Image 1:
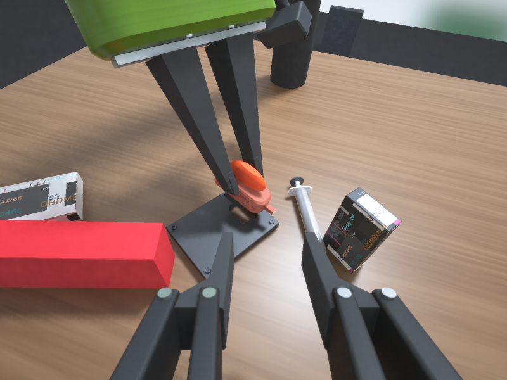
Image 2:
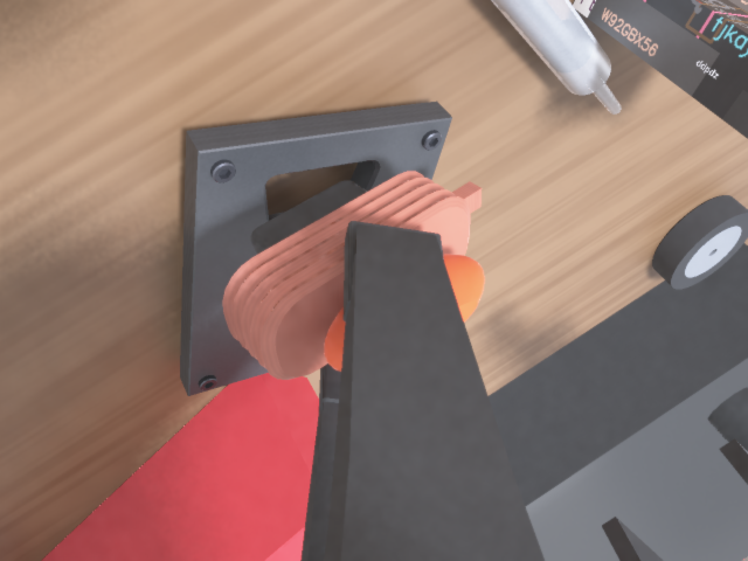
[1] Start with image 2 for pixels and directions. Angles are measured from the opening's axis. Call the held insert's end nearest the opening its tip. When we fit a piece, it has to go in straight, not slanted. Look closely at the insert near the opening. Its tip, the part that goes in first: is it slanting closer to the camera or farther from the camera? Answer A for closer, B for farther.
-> B
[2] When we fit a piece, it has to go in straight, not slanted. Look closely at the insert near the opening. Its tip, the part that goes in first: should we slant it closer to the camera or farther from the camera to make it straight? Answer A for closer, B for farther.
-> A
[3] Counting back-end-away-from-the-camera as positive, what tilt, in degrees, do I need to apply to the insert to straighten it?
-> 4.1 degrees
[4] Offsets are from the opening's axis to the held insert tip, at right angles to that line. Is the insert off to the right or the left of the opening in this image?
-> The left
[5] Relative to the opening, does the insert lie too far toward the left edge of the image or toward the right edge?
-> It lies too far toward the left edge.
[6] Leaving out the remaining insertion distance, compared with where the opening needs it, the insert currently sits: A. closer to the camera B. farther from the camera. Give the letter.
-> A
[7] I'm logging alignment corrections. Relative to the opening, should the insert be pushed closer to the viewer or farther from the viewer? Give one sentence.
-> It should be pushed farther from the viewer.
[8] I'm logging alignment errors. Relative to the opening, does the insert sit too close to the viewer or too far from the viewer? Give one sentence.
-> It sits too close to the viewer.
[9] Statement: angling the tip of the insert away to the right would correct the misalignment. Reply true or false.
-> true
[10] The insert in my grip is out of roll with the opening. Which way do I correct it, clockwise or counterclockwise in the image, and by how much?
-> Clockwise, by 12.7°.
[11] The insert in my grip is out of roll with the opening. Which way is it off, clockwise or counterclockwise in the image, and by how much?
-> Counterclockwise, by 12.7°.
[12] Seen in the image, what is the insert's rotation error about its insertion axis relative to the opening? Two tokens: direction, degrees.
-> anticlockwise 12.7
